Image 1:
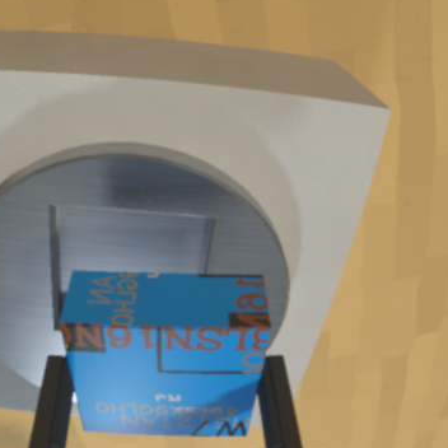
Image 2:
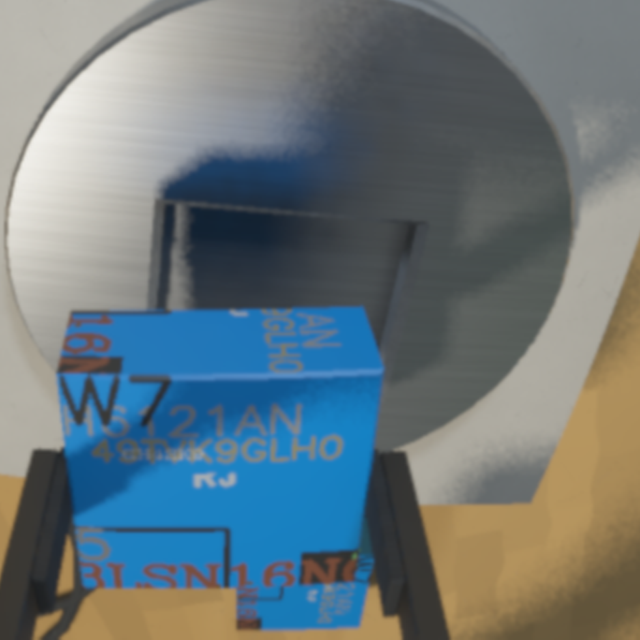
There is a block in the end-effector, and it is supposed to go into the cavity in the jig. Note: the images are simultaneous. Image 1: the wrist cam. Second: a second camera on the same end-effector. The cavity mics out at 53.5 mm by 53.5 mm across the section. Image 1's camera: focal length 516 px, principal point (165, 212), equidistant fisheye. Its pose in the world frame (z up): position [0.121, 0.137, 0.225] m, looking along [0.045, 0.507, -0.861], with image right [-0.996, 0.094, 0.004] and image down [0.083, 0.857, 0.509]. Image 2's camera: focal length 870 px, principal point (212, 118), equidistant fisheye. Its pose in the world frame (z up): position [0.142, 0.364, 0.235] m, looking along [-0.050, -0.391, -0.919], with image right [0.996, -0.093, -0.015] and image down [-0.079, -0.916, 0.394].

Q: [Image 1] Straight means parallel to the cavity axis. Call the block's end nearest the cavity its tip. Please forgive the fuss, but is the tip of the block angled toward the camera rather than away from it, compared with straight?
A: Yes

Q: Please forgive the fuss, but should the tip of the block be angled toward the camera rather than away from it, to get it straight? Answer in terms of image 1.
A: No

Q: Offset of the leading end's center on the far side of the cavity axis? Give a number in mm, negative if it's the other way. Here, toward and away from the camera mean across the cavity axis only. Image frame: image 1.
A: -2

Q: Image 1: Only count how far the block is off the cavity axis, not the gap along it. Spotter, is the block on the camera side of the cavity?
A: Yes

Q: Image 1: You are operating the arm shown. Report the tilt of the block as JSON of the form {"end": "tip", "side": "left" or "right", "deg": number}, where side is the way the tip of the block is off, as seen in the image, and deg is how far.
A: {"end": "tip", "side": "right", "deg": 2}

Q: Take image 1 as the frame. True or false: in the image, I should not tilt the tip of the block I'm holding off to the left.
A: False

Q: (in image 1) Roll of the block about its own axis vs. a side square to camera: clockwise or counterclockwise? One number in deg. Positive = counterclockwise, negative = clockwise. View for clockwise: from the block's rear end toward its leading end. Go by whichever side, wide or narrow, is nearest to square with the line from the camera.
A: 2

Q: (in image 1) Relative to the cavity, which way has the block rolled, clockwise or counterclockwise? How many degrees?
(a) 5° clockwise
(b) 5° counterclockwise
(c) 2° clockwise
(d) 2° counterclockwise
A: b

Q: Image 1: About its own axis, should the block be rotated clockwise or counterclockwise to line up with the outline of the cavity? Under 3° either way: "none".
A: clockwise

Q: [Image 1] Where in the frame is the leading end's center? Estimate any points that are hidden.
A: (167, 335)

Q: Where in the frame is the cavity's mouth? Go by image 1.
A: (130, 279)

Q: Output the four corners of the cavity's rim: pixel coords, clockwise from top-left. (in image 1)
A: (54, 208), (216, 221), (195, 338), (58, 327)

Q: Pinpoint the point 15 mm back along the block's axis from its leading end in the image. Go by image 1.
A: (165, 373)

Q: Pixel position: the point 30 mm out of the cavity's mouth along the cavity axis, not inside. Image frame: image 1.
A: (125, 338)

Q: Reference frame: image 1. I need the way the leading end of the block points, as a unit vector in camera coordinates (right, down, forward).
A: [0.04, -0.57, 0.82]

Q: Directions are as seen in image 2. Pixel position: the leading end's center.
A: (216, 422)

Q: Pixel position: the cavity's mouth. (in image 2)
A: (276, 323)

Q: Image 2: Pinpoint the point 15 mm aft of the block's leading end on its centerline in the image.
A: (219, 473)

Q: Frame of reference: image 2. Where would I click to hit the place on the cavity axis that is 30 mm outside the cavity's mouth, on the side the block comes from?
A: (283, 415)

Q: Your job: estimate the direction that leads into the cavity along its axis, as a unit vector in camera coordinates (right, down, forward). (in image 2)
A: [0.02, -0.39, 0.92]

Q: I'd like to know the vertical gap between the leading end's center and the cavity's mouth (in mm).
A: 30

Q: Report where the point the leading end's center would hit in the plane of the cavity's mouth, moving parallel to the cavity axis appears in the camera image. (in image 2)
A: (218, 330)

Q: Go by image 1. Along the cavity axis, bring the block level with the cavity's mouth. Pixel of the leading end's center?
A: (166, 275)
